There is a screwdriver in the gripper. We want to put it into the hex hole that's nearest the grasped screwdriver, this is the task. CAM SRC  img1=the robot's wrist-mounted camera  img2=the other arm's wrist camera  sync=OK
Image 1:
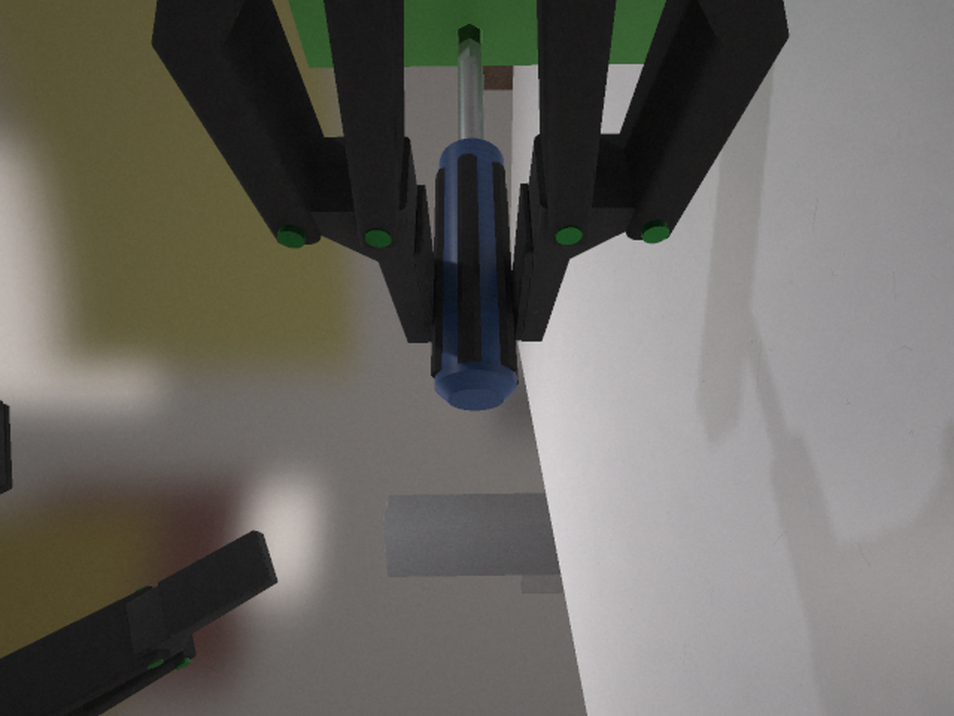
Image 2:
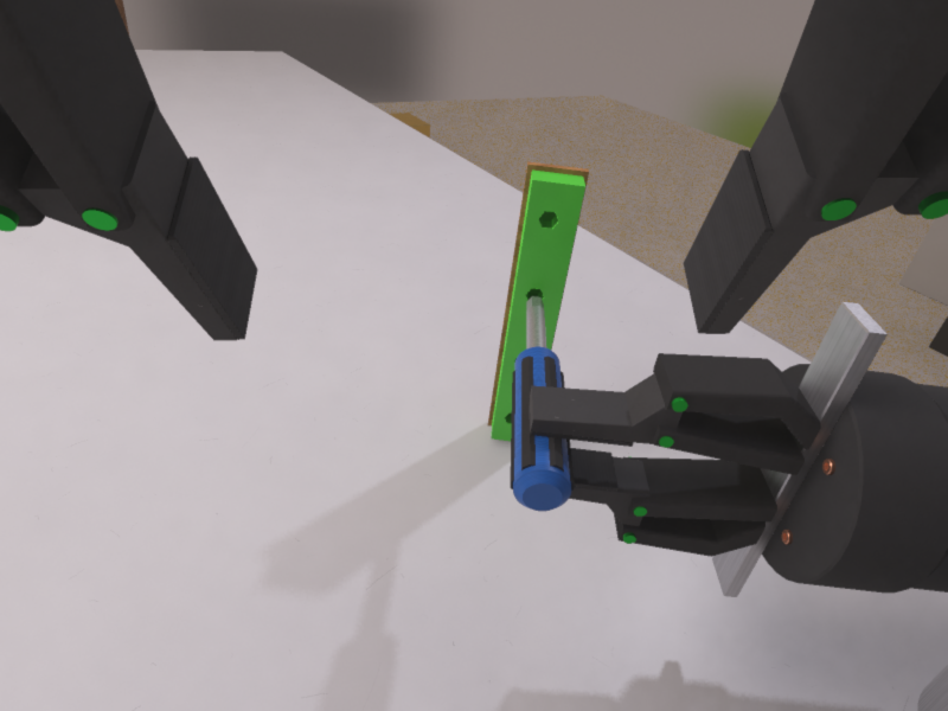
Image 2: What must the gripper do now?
It's lined up and straight, so push it straight in.
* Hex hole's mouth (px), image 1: (469, 37)
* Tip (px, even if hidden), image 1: (469, 49)
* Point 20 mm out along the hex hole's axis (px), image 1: (469, 75)
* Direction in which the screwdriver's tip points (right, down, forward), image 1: [-0.02, -0.89, 0.46]
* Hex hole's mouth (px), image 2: (534, 296)
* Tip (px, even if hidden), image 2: (535, 302)
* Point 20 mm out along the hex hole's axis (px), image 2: (535, 316)
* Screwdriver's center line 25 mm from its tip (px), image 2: (536, 330)
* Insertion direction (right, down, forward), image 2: [0.07, -0.56, 0.83]
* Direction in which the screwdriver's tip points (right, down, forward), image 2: [0.06, -0.56, 0.83]
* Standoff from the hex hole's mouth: 7 mm
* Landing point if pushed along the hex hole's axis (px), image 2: (534, 296)
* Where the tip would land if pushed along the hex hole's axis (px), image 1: (469, 37)
